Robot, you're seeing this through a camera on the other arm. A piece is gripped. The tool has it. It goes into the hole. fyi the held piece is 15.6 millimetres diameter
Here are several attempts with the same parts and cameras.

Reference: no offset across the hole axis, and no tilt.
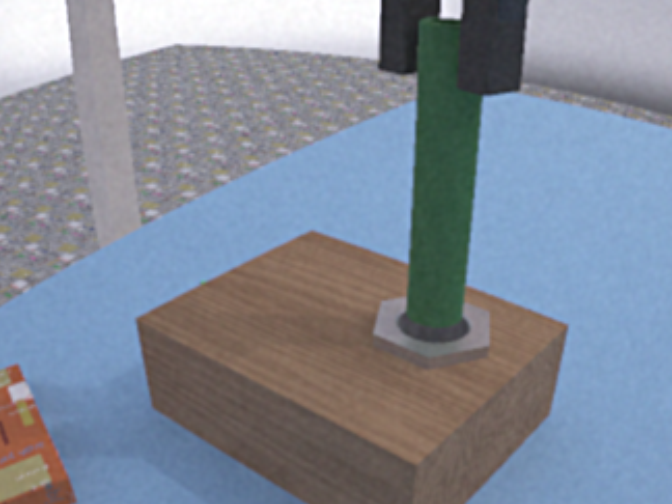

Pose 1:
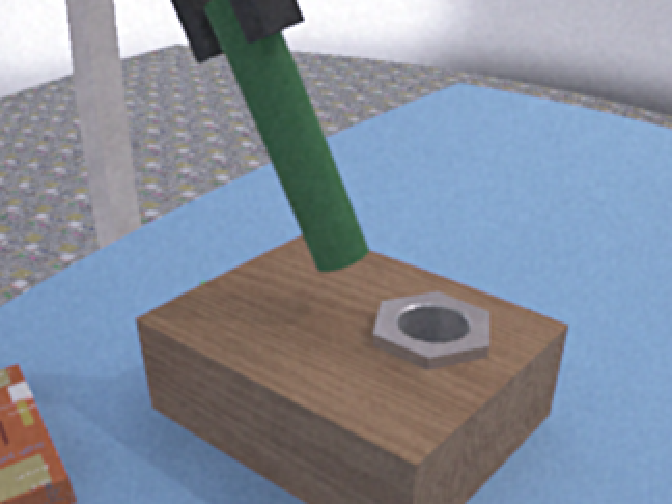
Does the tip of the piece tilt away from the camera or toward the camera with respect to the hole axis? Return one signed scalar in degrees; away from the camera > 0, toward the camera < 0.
-4.1
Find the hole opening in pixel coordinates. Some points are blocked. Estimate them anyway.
(433, 322)
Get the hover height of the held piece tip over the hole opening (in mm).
13.5 mm

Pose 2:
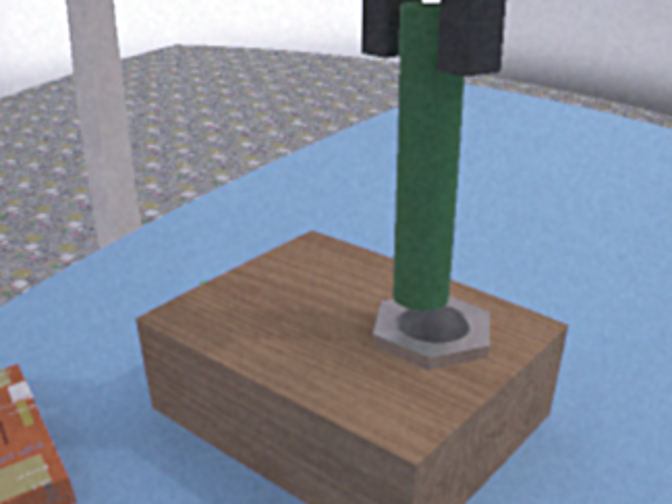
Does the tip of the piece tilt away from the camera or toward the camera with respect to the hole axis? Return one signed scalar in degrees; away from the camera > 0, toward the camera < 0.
-0.4
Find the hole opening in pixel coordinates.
(433, 322)
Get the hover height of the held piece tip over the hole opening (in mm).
6.5 mm

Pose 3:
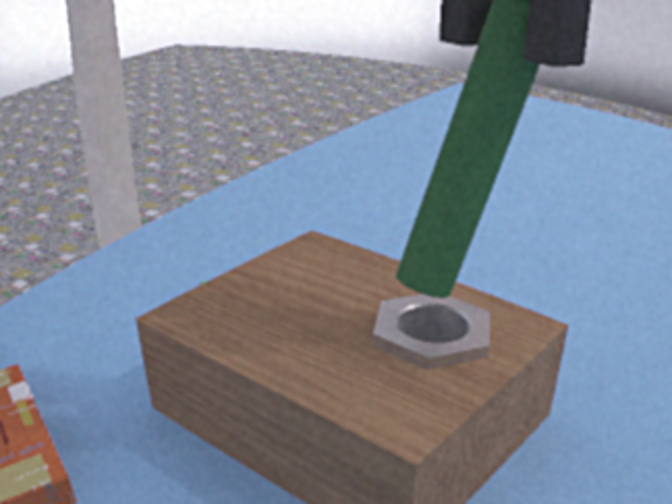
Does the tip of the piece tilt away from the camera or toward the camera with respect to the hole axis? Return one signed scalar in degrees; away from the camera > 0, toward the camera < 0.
-7.3
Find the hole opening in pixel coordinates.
(433, 322)
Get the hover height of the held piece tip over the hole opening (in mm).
12.6 mm

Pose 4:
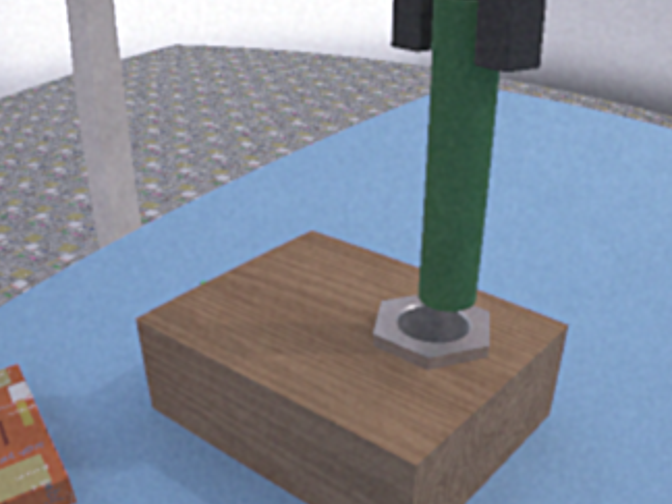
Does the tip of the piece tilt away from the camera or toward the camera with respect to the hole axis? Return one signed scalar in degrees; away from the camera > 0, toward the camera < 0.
2.1
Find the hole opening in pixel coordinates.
(433, 322)
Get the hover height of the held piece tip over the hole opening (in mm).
9.9 mm

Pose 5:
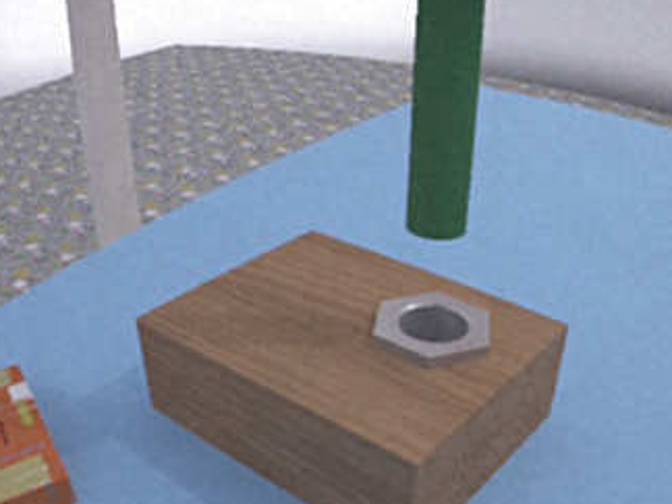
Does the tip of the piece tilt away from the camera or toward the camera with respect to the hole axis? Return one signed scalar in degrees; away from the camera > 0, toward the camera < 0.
0.1
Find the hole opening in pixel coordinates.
(433, 322)
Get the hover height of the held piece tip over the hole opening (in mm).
28.3 mm

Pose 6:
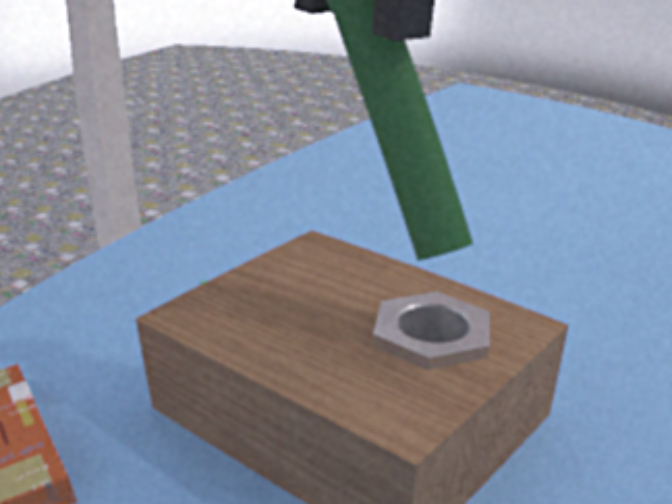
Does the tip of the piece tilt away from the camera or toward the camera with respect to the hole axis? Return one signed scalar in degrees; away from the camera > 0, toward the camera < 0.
-20.5
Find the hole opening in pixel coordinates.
(433, 322)
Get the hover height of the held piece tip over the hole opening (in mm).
20.8 mm

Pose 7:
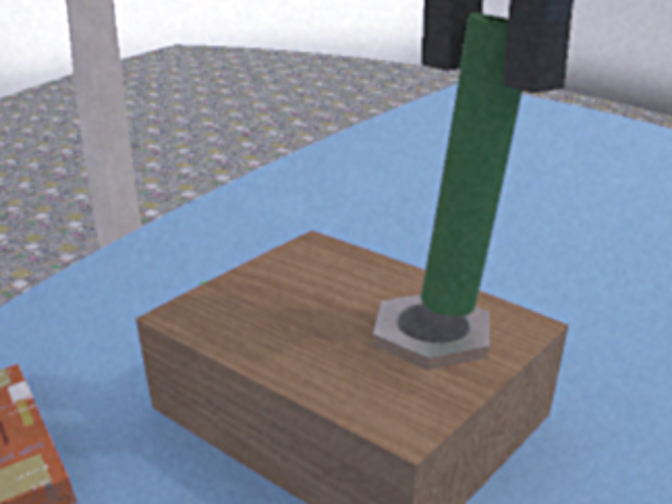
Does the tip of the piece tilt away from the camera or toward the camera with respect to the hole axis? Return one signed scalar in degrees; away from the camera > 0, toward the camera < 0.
0.7
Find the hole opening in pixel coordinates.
(433, 322)
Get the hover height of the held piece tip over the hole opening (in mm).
4.5 mm
